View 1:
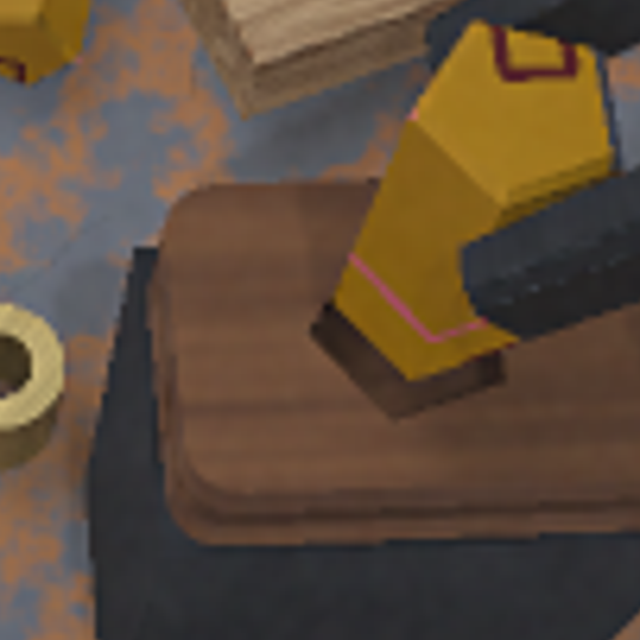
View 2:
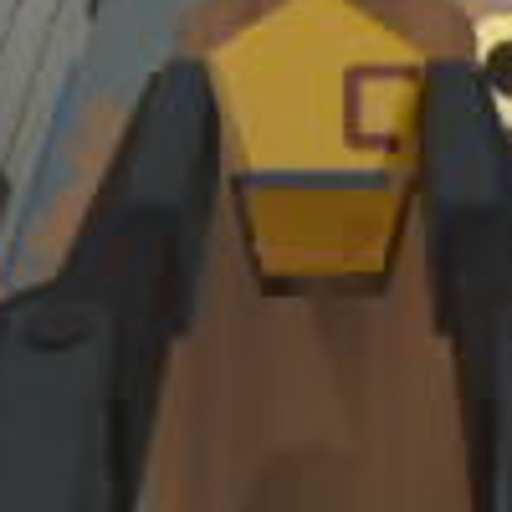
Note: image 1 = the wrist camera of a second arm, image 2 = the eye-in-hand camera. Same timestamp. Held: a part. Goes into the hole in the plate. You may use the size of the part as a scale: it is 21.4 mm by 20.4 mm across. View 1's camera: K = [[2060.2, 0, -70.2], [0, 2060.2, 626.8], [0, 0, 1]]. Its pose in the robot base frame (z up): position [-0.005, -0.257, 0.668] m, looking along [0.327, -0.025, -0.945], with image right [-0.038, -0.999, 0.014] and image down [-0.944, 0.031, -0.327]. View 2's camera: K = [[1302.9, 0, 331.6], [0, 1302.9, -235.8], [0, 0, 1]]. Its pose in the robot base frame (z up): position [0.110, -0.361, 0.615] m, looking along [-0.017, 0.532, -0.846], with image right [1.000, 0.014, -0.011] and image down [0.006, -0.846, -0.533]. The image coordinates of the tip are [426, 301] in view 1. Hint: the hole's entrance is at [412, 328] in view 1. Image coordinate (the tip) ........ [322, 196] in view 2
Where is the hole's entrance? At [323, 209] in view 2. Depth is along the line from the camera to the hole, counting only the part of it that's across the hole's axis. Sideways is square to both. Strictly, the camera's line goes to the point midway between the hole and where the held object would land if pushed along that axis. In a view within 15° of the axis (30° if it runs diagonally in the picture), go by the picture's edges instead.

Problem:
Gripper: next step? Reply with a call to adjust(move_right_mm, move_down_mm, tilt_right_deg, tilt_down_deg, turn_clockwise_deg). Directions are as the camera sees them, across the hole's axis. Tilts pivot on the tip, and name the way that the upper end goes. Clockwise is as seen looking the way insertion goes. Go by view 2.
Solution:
adjust(0.0, -0.1, 0, 0, 0)

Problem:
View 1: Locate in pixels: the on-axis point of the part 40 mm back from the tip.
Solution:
[524, 107]

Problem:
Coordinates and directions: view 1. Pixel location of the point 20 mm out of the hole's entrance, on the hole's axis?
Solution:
[454, 244]

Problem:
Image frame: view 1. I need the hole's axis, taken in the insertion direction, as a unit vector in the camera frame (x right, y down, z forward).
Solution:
[-0.01, 0.33, 0.94]

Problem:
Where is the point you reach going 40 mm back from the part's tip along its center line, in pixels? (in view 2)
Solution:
[315, 90]

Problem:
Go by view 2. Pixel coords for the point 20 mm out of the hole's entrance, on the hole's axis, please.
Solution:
[320, 165]

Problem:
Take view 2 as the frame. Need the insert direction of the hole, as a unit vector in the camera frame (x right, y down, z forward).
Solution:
[0.01, 0.53, 0.85]

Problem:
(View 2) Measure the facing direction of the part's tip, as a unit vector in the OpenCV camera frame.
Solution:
[0.01, 0.53, 0.85]

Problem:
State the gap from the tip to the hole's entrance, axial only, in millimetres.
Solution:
6.8 mm

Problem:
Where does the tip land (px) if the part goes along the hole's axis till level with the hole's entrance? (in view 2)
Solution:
[323, 209]

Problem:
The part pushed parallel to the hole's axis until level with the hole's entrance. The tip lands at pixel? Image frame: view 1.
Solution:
[412, 328]

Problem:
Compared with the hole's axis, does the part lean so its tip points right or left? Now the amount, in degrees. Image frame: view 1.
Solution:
0°
